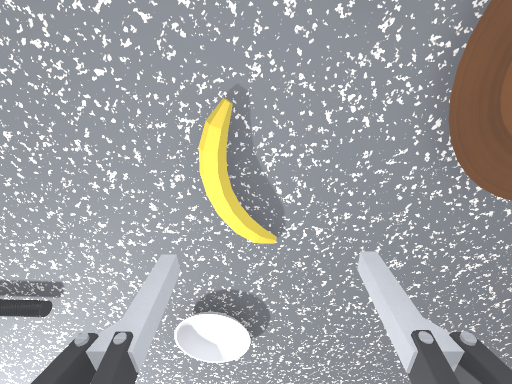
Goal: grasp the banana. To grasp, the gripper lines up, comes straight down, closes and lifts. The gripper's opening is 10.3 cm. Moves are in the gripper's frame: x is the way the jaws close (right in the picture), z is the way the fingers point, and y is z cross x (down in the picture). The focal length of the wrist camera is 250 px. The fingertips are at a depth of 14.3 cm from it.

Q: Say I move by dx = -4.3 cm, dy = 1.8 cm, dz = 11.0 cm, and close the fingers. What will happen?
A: It's held firmly, and lifts cleanly.
